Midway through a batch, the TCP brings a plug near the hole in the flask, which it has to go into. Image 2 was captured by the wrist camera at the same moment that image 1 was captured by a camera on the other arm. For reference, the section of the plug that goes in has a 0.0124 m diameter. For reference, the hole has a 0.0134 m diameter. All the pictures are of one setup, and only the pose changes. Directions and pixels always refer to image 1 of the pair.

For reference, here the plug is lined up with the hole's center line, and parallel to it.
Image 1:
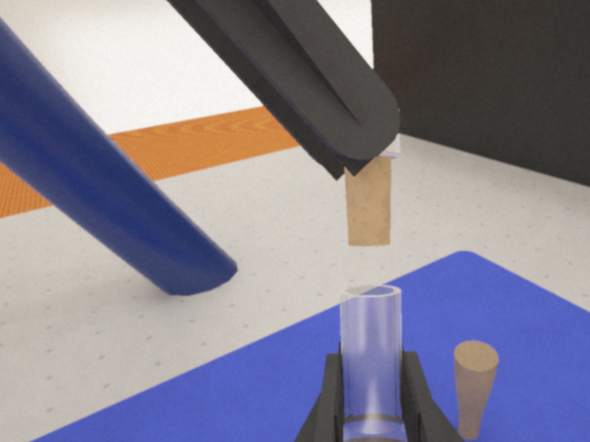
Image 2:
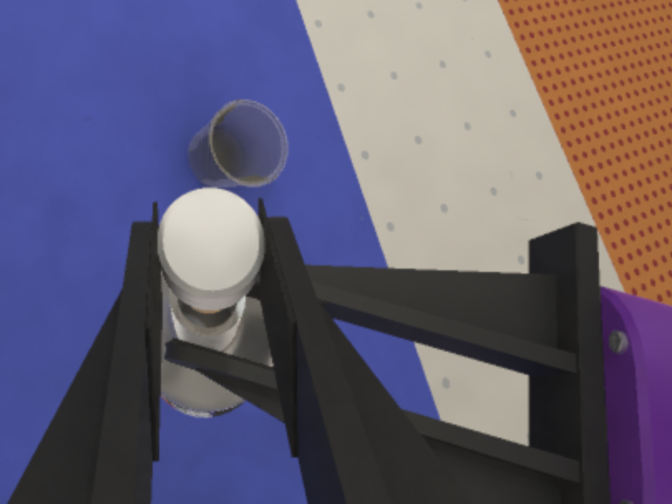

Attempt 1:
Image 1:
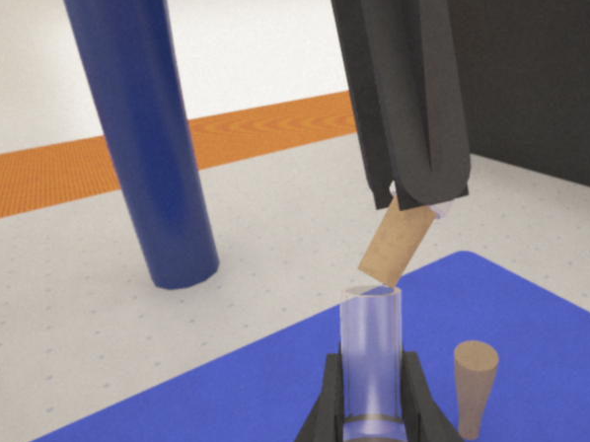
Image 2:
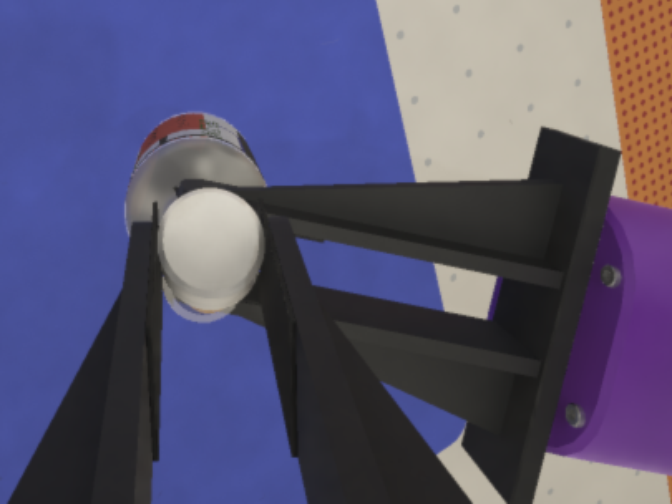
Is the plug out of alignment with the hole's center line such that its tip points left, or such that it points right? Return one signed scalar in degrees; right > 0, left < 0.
-30

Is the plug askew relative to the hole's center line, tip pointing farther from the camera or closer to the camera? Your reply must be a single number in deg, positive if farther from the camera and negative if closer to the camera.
-11

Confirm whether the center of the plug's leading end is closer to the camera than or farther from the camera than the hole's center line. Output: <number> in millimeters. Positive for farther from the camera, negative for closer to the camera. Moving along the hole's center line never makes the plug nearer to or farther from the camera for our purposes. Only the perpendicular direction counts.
-0.7
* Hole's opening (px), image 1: (370, 290)

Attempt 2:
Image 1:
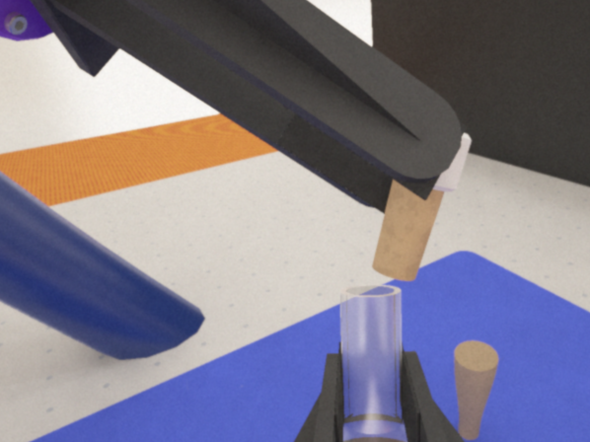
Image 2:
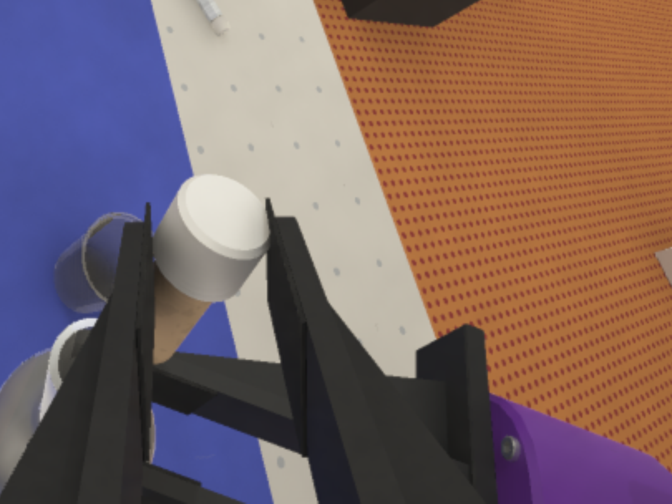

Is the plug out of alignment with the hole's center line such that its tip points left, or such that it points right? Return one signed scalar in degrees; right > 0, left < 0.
-16

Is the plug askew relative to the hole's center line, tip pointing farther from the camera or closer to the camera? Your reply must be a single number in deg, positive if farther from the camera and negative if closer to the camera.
8

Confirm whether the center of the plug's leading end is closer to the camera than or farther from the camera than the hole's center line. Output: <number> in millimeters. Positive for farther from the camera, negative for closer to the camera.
-8.2
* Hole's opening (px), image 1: (370, 290)

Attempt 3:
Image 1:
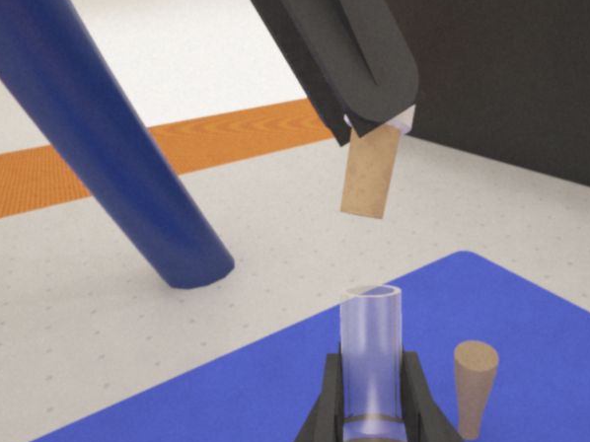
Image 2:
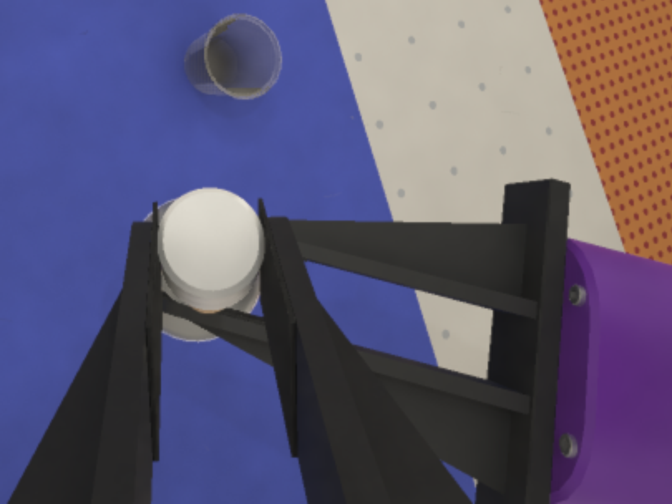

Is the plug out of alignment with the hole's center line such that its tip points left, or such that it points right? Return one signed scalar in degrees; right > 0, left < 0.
-11

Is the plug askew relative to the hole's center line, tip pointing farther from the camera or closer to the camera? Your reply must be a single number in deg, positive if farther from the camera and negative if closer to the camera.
-3

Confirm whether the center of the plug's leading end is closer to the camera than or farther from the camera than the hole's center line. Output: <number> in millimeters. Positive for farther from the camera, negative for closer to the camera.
-3.9
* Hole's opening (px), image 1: (370, 290)

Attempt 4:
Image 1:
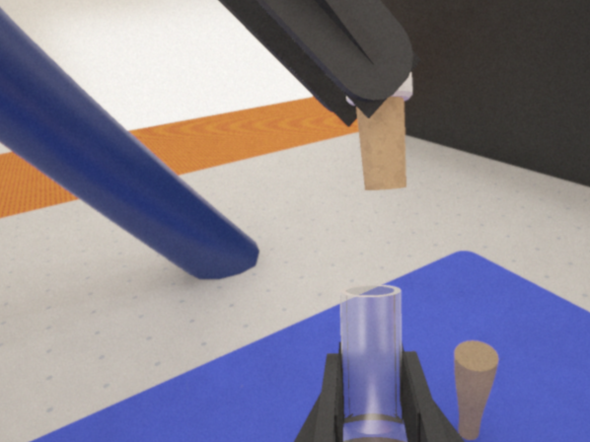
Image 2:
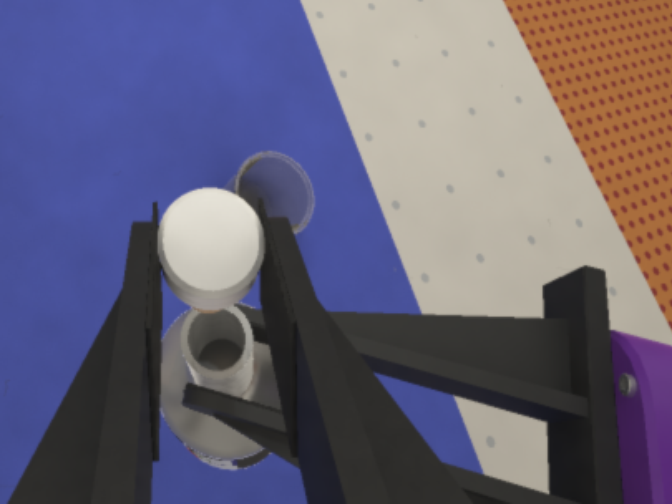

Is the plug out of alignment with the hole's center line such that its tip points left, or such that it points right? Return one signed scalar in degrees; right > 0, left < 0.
3

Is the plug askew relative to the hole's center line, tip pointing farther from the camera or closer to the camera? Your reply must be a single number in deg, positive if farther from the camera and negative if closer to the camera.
5

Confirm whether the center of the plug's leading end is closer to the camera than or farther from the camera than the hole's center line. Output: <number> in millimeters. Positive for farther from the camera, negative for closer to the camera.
1.9
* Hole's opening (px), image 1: (370, 290)

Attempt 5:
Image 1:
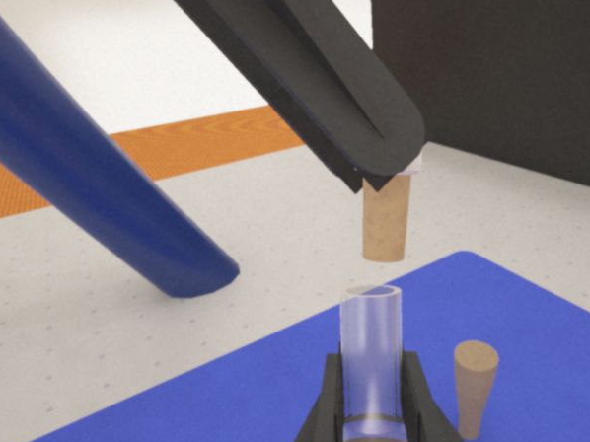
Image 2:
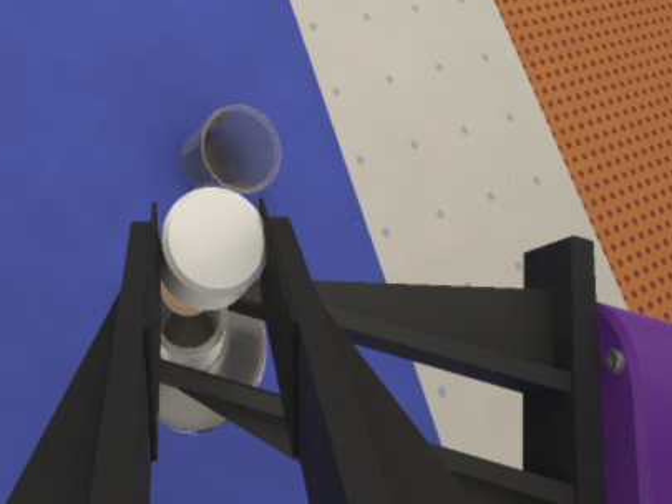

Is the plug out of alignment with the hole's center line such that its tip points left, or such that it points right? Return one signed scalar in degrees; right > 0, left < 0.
-3

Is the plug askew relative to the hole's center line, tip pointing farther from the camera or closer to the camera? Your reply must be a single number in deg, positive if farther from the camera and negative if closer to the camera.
7

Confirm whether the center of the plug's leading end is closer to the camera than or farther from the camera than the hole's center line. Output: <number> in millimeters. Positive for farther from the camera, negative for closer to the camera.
1.1
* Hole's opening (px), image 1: (370, 290)
